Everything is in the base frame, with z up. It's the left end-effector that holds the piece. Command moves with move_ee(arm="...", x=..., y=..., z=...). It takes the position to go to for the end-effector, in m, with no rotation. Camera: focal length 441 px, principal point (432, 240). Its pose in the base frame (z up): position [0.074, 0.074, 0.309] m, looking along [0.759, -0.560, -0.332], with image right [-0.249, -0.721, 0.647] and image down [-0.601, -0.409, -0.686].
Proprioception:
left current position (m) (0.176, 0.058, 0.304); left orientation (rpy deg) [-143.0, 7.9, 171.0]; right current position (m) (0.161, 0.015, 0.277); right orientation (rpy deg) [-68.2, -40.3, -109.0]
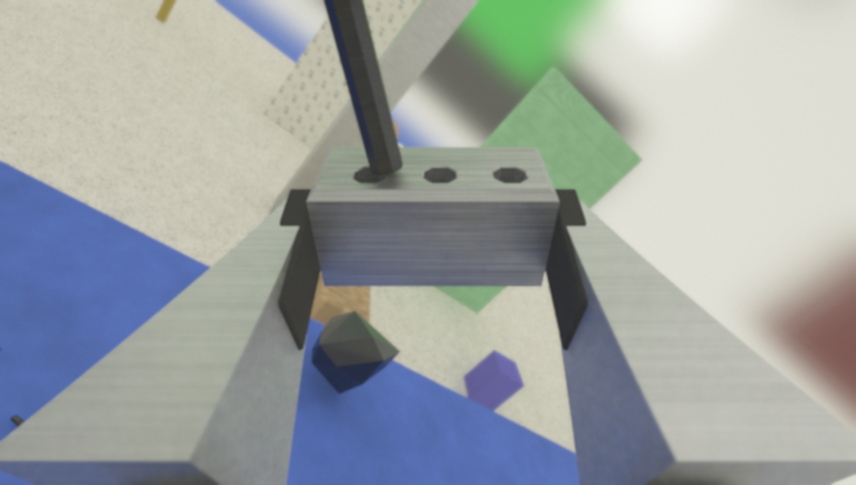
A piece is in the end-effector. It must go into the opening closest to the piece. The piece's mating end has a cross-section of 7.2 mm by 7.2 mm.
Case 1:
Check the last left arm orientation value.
[-143.0, 7.9, 171.0]
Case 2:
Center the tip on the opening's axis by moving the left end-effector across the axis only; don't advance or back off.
move_ee(arm="left", x=0.177, y=0.061, z=0.301)
